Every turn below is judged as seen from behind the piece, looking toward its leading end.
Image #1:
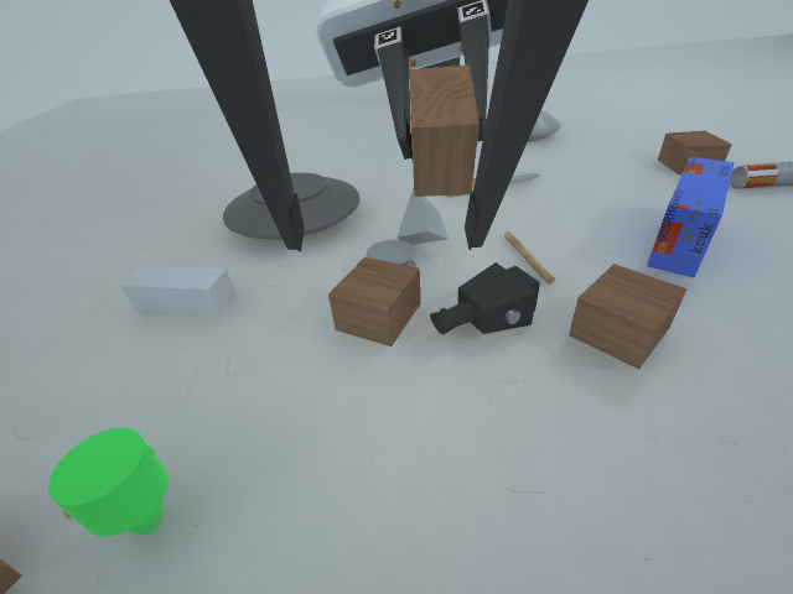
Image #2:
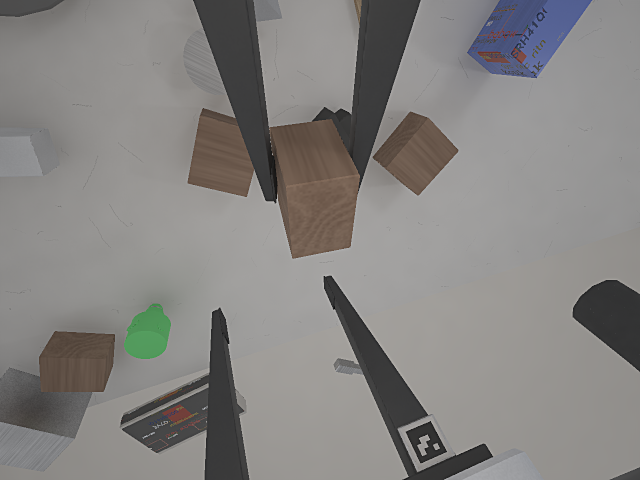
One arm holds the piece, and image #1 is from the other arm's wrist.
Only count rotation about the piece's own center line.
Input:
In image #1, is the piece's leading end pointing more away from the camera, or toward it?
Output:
Toward
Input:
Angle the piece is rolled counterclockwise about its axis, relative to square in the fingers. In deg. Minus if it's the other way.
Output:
+12.7
